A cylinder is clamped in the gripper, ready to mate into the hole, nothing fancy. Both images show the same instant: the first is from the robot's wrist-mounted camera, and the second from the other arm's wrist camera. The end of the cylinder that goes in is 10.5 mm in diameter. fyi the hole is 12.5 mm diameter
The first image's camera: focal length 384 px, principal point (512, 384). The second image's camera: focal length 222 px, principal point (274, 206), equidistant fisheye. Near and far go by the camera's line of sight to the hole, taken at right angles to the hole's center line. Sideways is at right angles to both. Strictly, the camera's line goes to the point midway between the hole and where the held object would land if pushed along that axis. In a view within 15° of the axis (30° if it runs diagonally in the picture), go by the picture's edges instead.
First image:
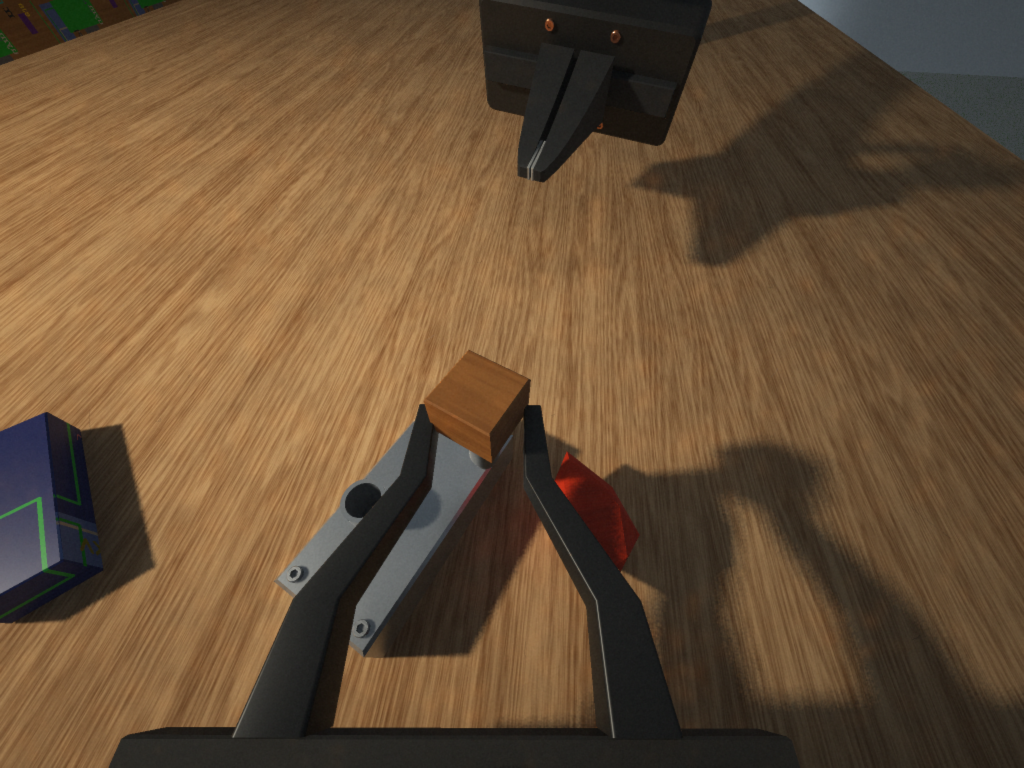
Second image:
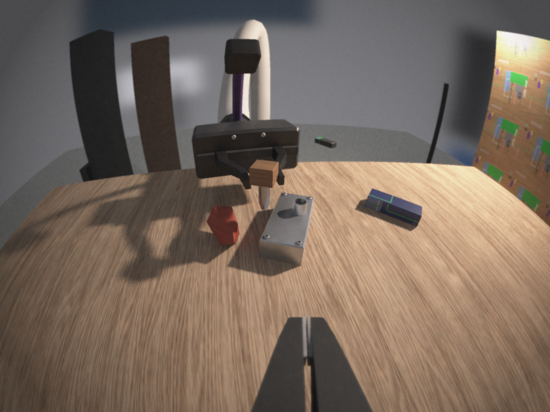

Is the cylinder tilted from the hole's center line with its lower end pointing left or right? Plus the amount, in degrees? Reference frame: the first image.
0 degrees

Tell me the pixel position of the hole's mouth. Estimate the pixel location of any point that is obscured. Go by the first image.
(363, 499)

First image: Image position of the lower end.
(485, 460)

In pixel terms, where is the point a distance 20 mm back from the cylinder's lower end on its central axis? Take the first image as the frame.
(482, 433)

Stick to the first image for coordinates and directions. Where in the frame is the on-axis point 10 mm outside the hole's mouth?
(353, 489)

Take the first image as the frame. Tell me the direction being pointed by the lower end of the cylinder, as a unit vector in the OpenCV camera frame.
[-0.01, 0.58, 0.81]

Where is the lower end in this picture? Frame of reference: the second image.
(264, 207)

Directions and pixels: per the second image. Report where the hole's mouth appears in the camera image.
(300, 201)

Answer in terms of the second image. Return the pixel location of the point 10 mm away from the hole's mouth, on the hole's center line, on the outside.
(301, 193)

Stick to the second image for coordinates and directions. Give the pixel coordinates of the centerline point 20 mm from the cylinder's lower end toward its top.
(264, 189)

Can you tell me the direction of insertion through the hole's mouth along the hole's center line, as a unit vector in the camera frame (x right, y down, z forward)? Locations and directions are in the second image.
[-0.03, 0.83, 0.56]

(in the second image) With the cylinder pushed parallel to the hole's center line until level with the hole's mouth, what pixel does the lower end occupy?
(264, 213)

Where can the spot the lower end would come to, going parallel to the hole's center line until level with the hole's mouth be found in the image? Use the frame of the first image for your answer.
(486, 468)

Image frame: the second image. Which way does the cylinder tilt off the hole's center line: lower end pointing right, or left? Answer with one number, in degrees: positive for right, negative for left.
0
